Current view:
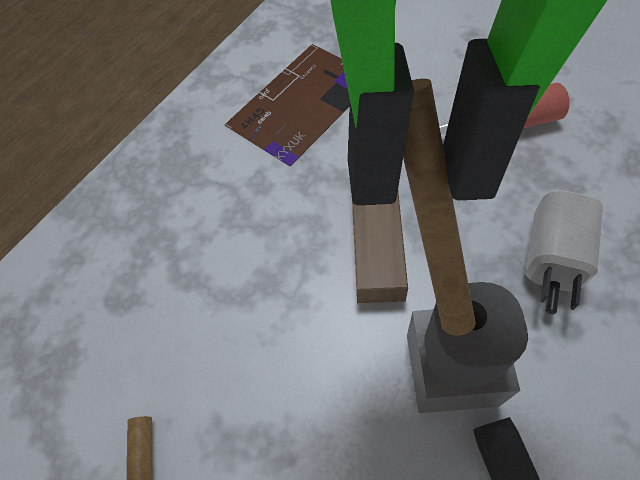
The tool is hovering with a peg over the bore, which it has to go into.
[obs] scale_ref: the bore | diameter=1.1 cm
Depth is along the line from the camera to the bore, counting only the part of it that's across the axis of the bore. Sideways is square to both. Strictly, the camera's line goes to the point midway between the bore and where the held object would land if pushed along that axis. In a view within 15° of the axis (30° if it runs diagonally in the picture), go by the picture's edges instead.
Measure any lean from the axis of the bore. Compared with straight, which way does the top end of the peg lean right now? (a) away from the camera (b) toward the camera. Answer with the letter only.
a

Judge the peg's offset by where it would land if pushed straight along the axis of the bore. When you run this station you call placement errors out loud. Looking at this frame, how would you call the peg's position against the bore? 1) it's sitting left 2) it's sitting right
1

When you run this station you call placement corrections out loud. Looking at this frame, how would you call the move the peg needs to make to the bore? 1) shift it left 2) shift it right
2

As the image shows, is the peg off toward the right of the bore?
No

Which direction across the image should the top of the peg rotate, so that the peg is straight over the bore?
Right

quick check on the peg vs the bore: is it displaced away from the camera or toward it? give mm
toward the camera, 9.1 mm

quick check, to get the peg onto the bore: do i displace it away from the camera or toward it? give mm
away from the camera, 9.1 mm
